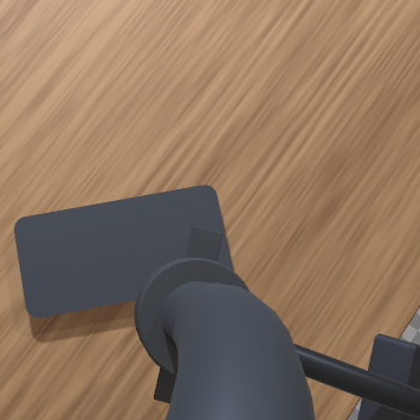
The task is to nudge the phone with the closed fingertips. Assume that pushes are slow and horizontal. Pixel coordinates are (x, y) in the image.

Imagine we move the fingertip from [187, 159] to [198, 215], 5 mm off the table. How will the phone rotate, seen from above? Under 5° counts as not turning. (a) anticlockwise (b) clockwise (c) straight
b

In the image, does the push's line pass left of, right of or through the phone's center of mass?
Right of it

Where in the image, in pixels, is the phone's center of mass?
[122, 250]

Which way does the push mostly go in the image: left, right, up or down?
down
